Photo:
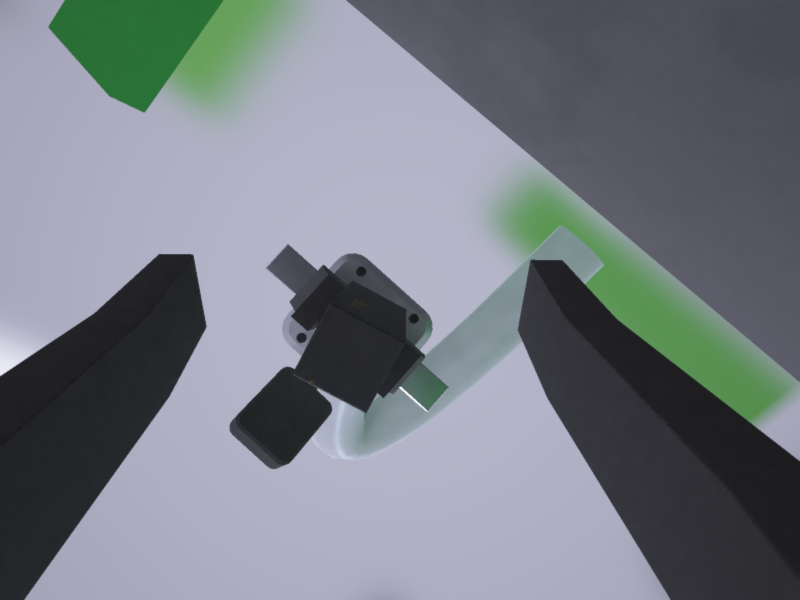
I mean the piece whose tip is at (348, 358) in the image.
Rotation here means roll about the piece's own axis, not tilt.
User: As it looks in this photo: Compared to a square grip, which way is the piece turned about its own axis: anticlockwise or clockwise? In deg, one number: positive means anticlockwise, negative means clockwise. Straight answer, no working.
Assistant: 13

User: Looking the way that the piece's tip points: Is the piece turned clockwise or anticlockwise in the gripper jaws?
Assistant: clockwise

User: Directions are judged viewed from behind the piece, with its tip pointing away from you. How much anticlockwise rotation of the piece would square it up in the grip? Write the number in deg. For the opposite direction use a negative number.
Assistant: 13

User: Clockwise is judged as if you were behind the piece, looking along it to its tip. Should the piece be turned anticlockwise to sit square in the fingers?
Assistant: yes
